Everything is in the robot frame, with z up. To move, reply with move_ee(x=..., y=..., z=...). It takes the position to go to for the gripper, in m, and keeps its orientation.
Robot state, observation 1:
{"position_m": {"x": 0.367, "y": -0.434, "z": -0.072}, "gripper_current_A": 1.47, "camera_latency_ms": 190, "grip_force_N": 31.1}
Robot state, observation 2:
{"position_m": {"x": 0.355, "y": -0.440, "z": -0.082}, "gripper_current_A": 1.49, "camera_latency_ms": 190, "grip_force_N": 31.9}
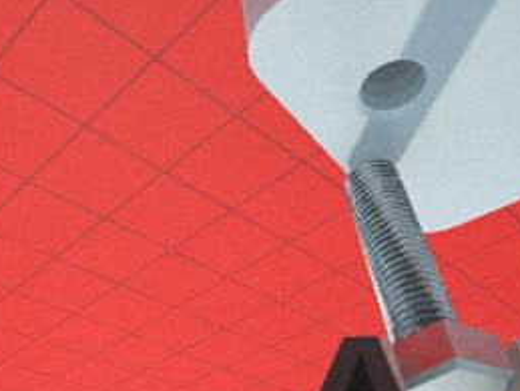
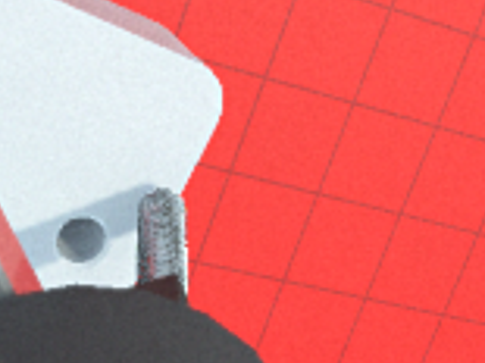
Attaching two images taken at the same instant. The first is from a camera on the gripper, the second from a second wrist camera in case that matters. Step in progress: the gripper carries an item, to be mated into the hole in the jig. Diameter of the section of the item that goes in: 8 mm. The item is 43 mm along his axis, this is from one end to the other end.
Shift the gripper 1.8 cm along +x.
move_ee(x=0.373, y=-0.440, z=-0.082)
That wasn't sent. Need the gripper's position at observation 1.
{"x": 0.367, "y": -0.434, "z": -0.072}
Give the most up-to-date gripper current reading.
1.49 A
